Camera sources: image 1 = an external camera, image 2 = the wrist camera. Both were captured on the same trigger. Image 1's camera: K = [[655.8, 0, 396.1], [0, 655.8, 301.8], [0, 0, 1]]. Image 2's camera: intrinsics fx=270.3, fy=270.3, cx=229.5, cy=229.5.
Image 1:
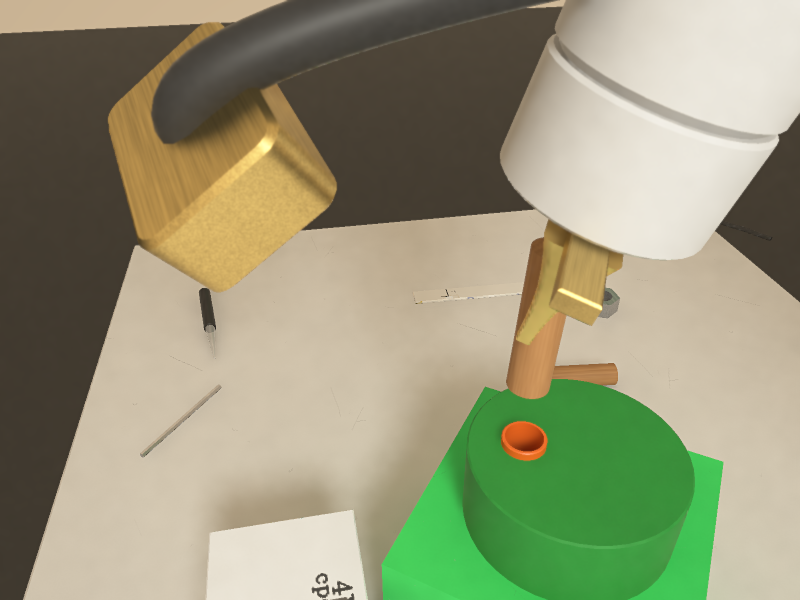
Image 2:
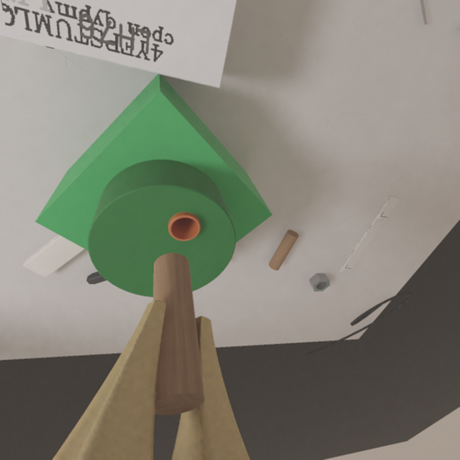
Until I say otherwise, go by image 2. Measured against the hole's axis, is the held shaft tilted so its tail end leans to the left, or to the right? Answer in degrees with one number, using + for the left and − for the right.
1
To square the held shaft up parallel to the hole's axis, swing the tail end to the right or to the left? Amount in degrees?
1° right
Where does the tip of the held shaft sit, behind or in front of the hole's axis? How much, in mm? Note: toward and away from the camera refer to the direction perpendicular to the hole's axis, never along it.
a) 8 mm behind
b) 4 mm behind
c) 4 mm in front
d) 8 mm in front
d
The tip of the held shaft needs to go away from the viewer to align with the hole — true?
Yes
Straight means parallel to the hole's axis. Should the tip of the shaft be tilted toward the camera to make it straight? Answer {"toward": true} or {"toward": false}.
{"toward": false}
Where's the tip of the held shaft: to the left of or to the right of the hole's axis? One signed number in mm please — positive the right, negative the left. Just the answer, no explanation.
-8
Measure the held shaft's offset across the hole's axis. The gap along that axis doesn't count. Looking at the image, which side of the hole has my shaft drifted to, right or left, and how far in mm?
Left, 8 mm
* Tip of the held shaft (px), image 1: (527, 384)
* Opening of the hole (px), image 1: (524, 436)
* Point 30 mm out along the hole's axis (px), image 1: (532, 381)
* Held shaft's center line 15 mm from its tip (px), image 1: (534, 351)
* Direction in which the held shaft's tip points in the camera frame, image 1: [-0.04, 0.82, 0.56]
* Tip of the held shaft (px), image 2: (171, 265)
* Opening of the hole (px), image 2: (184, 228)
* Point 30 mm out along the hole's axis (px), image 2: (189, 263)
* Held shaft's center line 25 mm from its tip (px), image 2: (174, 312)
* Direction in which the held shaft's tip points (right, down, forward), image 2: [-0.19, -0.63, 0.75]
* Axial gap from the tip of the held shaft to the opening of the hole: 38 mm
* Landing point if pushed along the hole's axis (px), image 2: (169, 218)
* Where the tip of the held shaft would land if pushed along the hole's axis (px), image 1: (517, 456)
